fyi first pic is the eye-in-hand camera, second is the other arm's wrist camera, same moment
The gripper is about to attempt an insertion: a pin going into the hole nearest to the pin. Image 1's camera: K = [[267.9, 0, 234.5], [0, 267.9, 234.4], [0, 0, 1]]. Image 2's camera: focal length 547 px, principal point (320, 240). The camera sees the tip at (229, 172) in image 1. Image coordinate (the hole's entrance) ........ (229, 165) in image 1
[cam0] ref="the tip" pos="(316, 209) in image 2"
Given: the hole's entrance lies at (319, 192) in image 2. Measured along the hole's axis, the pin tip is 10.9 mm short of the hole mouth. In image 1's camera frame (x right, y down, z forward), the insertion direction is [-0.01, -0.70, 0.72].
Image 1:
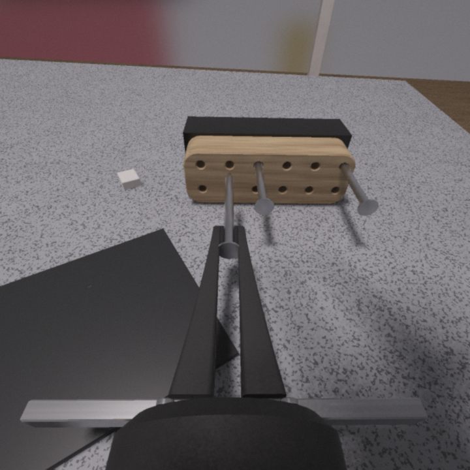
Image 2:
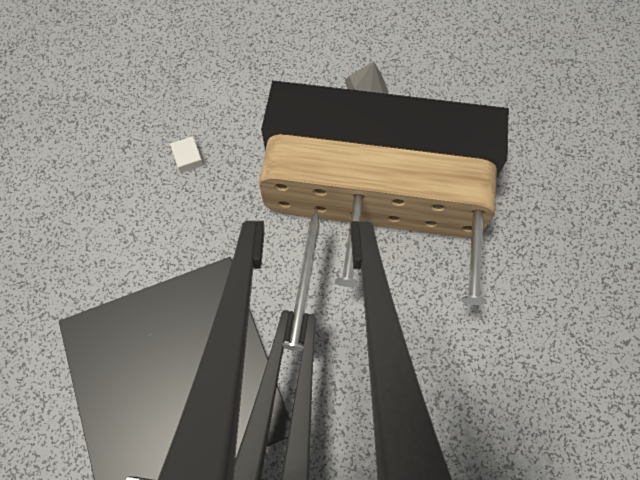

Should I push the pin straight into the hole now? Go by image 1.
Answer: Yes. It's lined up and straight, so push it straight in.
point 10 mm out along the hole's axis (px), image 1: (229, 172)
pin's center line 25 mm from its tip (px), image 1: (229, 192)
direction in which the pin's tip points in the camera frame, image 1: [-0.01, -0.70, 0.72]
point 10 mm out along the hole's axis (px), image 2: (317, 208)
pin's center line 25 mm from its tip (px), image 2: (309, 250)
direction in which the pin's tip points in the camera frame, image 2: [0.15, -0.92, 0.37]
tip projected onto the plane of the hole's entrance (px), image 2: (319, 192)
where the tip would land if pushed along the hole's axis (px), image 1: (229, 165)
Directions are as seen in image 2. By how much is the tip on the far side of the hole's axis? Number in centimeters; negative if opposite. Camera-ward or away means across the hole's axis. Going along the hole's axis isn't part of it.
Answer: 0.00
